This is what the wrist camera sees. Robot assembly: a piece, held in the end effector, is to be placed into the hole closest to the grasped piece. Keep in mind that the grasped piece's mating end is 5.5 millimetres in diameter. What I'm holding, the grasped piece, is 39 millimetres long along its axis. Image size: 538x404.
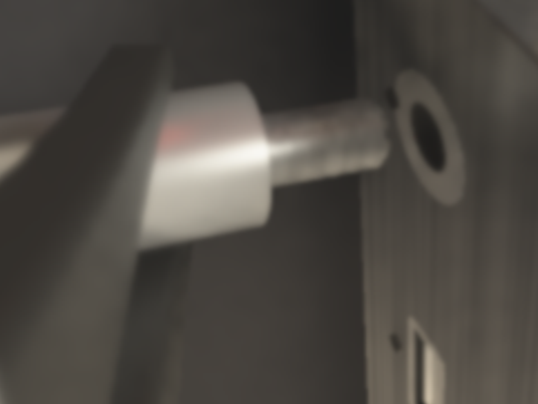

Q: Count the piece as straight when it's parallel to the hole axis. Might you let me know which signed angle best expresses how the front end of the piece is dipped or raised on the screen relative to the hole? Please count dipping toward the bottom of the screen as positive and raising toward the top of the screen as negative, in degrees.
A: +9°

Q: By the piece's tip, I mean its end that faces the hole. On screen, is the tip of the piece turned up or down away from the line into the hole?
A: down

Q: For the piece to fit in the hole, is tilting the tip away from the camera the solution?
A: No

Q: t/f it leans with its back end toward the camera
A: true

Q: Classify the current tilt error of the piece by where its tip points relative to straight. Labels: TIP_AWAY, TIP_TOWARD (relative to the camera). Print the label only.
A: TIP_AWAY

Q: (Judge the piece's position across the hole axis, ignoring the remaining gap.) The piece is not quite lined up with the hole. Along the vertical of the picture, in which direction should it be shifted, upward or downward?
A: Downward

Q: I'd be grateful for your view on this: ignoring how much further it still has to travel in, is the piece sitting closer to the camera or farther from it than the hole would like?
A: closer

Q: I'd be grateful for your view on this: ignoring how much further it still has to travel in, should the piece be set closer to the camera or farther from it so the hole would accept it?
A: farther

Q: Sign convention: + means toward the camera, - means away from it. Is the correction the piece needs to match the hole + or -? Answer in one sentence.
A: The correction is -.
